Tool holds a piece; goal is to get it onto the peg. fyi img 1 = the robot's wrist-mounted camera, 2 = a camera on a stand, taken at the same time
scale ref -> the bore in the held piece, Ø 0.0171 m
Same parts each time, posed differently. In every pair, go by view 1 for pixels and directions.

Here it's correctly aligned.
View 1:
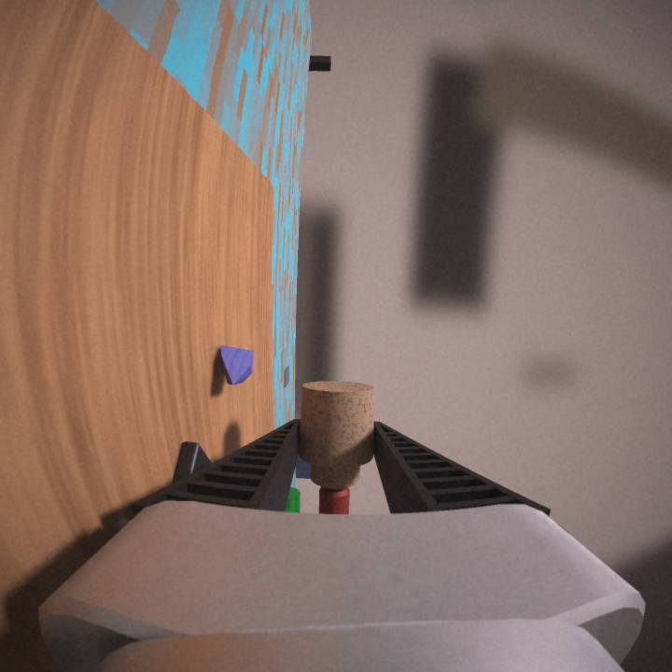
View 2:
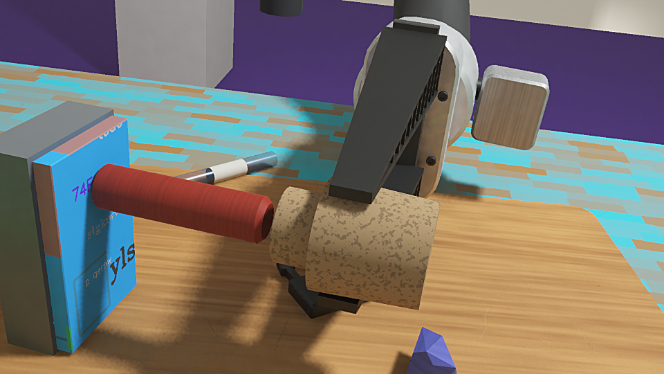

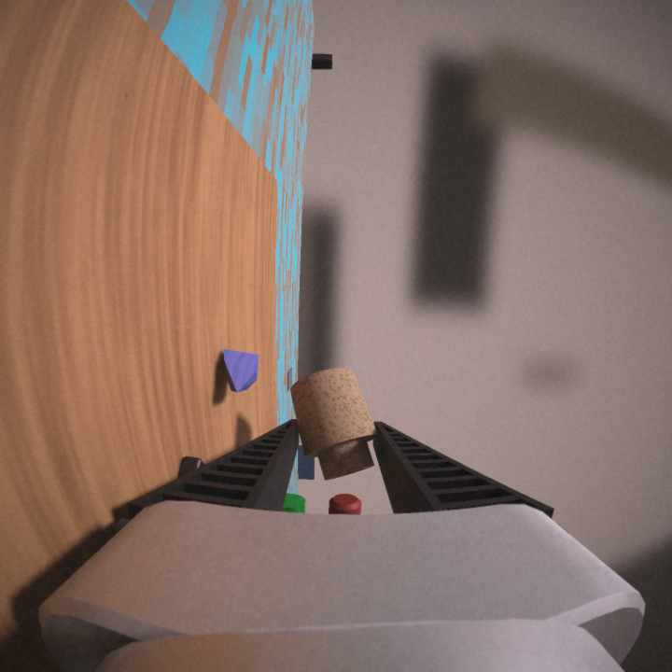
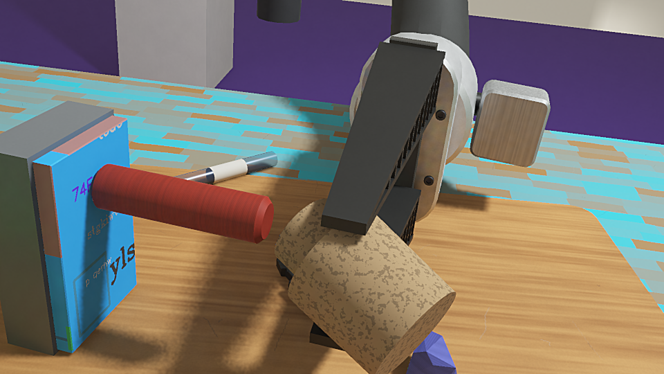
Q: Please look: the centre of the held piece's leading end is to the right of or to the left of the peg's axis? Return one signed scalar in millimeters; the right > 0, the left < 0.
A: +2

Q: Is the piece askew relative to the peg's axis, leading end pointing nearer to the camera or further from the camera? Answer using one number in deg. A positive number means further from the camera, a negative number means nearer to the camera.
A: -26
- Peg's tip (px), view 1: (345, 498)

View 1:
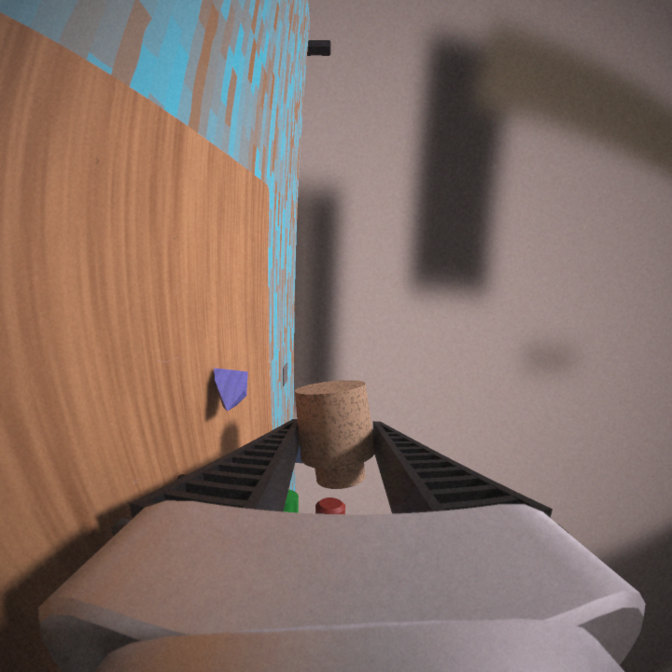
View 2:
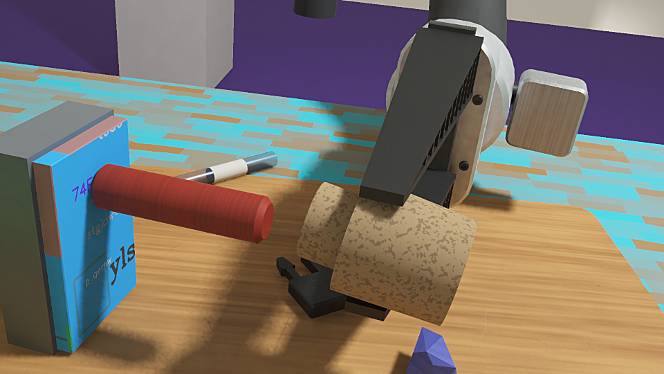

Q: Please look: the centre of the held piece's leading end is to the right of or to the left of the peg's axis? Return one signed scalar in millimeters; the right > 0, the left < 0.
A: +5

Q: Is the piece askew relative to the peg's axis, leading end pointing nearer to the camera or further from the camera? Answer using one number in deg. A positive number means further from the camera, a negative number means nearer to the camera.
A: -2
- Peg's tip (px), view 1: (330, 503)

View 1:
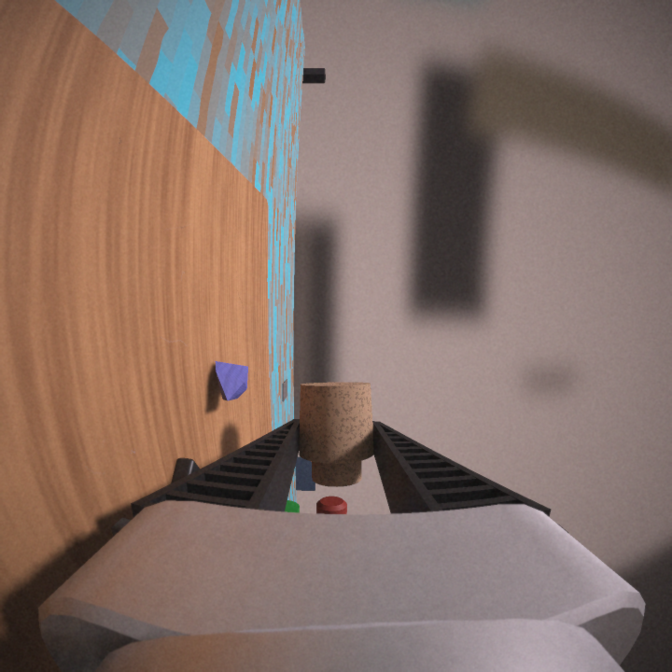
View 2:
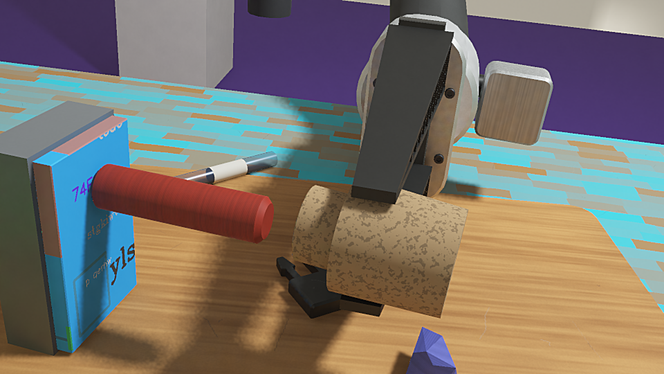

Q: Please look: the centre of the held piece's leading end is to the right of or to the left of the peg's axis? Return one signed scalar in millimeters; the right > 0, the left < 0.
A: +3

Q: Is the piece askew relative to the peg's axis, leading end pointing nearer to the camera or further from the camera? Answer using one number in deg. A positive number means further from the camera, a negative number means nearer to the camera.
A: -3
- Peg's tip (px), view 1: (331, 500)
